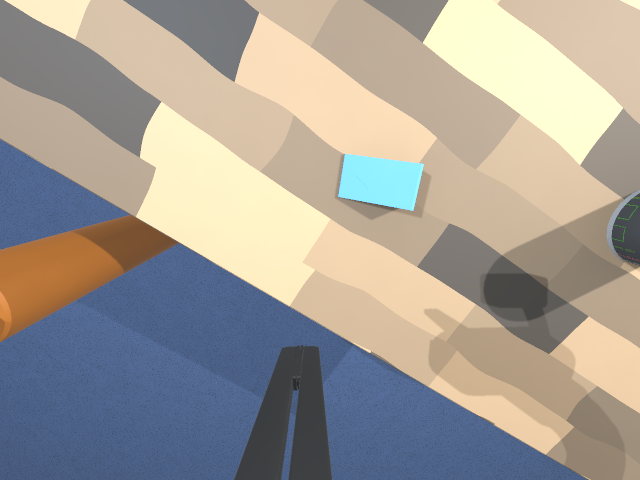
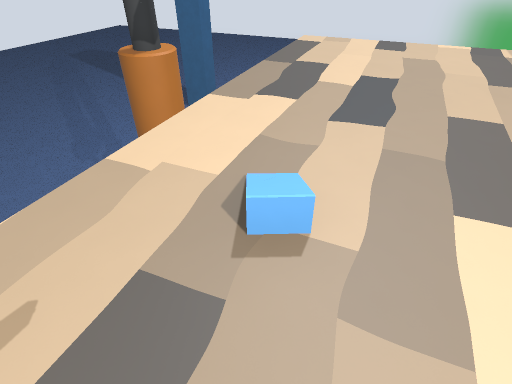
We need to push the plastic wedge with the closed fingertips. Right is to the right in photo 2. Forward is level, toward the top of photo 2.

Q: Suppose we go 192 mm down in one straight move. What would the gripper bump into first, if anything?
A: The table
